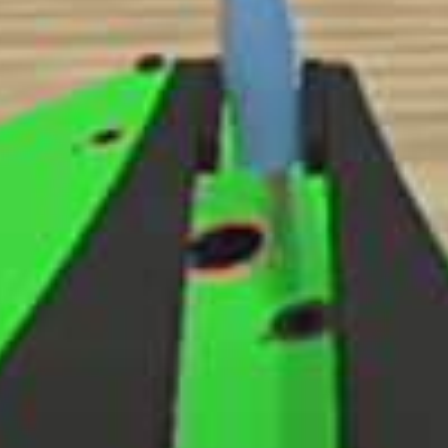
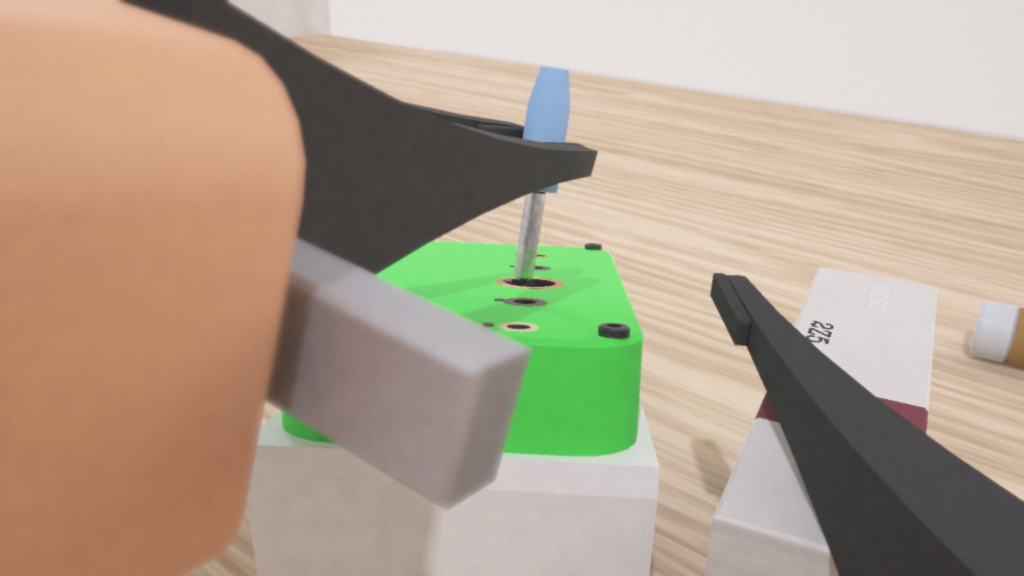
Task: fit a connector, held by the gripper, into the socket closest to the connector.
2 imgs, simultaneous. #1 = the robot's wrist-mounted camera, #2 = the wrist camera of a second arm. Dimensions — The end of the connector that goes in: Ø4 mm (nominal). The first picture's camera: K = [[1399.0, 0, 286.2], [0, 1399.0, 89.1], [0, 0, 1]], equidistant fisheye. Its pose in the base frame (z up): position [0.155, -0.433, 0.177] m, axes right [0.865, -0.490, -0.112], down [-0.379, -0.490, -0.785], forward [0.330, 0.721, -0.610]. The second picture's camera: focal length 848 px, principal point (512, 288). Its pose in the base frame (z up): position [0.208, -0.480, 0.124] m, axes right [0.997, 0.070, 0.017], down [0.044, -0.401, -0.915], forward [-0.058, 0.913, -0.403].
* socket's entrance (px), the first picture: (304, 320)
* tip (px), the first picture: (287, 289)
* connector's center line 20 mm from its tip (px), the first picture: (268, 140)
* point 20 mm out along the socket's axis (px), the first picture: (265, 178)
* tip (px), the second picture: (522, 279)
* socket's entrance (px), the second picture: (525, 301)
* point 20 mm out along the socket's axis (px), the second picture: (528, 200)
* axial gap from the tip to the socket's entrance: 0.44 cm
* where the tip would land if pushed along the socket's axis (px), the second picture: (522, 300)
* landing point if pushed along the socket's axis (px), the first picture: (296, 319)
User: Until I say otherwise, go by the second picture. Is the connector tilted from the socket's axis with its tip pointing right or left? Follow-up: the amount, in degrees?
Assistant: 6° left
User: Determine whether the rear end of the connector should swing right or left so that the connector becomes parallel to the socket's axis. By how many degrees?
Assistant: 6° left
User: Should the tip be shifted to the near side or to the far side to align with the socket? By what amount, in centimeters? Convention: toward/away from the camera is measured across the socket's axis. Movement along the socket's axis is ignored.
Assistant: 0.10 cm to the near side
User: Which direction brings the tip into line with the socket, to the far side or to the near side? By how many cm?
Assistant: 0.10 cm to the near side
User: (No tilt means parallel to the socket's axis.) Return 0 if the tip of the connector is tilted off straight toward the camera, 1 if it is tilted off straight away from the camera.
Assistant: 1
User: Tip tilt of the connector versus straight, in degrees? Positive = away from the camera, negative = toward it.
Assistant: +3°
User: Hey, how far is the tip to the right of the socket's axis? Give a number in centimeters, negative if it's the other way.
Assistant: -0.06
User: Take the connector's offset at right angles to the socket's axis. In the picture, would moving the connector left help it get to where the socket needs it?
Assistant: No
